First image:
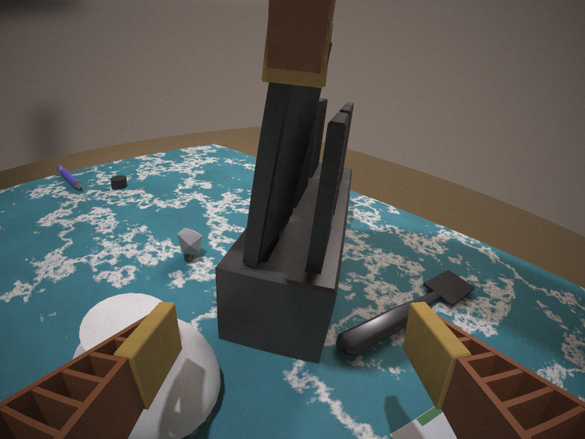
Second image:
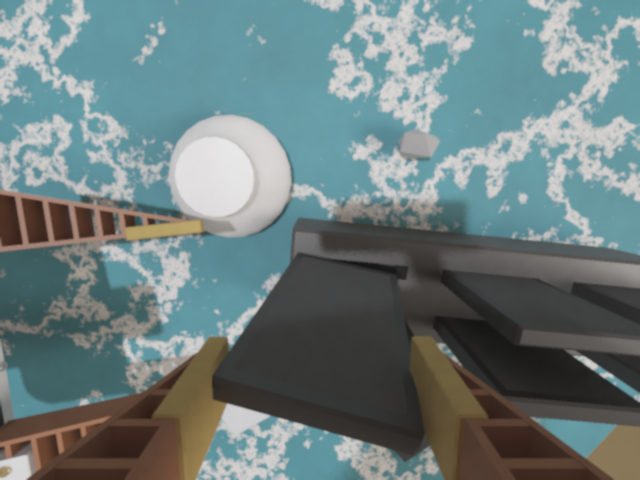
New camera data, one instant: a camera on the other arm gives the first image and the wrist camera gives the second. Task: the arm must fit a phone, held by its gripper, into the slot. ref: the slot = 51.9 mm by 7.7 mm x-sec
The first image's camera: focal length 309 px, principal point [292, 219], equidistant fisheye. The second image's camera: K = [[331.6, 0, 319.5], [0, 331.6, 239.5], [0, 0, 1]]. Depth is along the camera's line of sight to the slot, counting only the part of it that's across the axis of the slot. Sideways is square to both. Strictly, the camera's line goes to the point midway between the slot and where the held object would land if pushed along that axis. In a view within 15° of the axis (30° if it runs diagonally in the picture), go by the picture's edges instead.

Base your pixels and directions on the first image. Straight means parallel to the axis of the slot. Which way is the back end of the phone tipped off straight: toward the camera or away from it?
The back end is tipped toward the camera.
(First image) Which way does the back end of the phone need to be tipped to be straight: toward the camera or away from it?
The back end needs to be tipped away from the camera.
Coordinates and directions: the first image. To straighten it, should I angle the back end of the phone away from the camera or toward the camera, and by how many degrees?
Away from the camera, 9 degrees
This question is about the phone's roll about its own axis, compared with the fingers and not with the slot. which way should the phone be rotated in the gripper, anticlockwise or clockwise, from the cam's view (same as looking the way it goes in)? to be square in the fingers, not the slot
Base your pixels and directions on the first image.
anticlockwise
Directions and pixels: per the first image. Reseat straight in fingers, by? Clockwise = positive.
-11°
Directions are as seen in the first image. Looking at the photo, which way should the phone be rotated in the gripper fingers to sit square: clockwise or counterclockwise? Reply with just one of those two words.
counterclockwise
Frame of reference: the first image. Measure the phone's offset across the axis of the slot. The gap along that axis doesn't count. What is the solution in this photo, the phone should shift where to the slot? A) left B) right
B
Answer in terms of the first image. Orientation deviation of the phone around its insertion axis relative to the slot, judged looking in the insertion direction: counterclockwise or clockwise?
clockwise
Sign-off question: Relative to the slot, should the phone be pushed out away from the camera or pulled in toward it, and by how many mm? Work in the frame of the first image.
Out away from the camera, 7.2 mm
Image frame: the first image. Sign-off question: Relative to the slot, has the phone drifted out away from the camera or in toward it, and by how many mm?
In toward the camera, 7.2 mm
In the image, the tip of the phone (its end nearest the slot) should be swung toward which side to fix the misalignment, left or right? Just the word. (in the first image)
right
